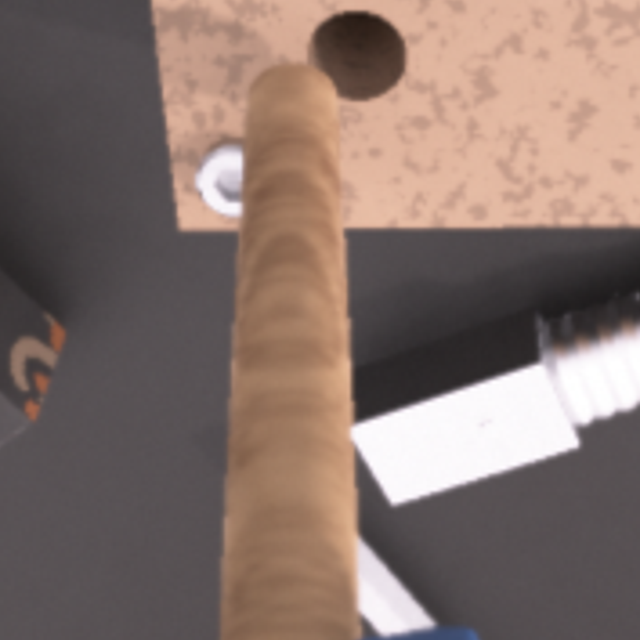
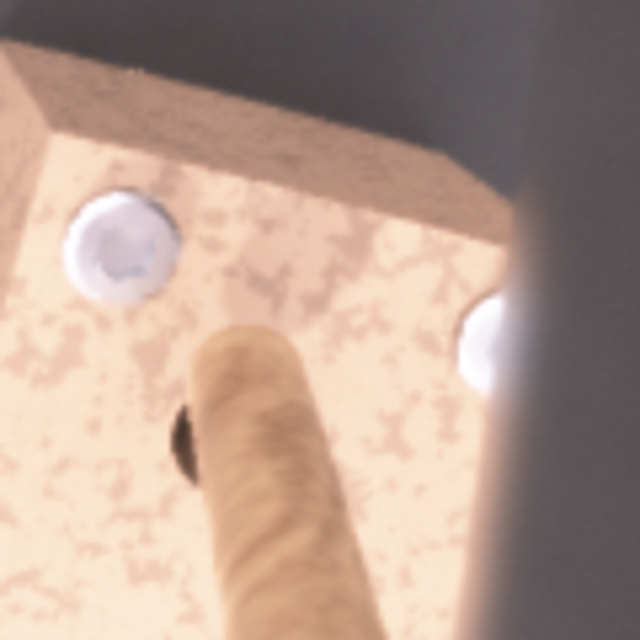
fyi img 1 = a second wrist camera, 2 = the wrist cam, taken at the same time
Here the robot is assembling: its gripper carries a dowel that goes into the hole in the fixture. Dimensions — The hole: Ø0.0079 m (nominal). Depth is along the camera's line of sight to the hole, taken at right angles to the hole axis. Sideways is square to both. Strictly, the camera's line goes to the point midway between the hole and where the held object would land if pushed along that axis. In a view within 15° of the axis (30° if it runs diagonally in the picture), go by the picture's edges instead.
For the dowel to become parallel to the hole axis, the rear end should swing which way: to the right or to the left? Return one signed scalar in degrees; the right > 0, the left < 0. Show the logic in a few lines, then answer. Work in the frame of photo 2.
Tip at (244, 376)
30 mm back along its center line: (301, 622)
If it were straight, that would be at (392, 599)
The difference has a component of 88.7 px to the left
At about 22.29 px/mm, that's 88.7 / 22.29 = 4.0 mm
Its rear end leans asin(4.0 / 30) = 8° that way, so its tip points to the right
Final answer: 8
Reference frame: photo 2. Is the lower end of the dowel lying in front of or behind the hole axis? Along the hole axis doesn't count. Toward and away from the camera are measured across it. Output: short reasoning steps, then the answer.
Photo 2: tip at (244, 376), hole at (233, 436)
Photo 1: tip at (291, 97), hole at (356, 56)
Let g be the gap along the axis, d the offset away from photo 2's camera, and s the offset to the right in photo 2
s ≈ 2.5 mm
In photo 2 it looks -2.7 mm out along the axis: 0.42 g + 0.91 d - 0.02 s = -2.7
In photo 1 it looks 3.6 mm out along the axis: 0.41 g - 0.74 d - 0.54 s = 3.6
Solving: g = 3.7 mm, d = -4.6 mm
Final answer: In front
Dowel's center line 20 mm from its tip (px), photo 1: (291, 265)
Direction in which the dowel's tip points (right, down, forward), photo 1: [0.00, -0.68, 0.73]
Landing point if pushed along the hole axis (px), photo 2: (231, 356)
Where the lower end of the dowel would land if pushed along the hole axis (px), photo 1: (295, 77)
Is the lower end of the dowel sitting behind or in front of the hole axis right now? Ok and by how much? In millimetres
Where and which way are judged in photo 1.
Behind, 2.5 mm
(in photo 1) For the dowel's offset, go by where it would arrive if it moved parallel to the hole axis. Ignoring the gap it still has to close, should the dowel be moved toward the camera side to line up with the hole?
Yes
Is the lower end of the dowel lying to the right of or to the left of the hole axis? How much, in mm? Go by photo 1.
Left, 4.6 mm
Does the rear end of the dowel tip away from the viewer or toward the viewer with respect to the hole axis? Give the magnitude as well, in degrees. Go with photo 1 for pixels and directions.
Away, 6°
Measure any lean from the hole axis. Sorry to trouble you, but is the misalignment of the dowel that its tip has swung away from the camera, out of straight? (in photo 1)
No
